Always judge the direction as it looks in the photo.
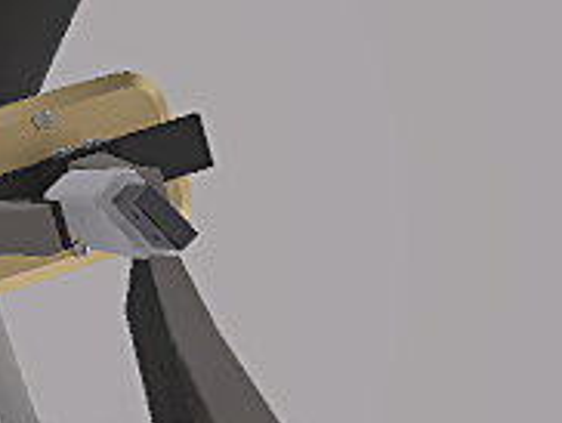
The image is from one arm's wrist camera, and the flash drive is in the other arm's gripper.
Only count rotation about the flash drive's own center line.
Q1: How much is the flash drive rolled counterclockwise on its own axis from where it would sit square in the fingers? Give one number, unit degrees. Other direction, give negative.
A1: 27
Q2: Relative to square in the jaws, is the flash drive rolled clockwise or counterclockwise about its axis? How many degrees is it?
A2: Counterclockwise, 27 degrees
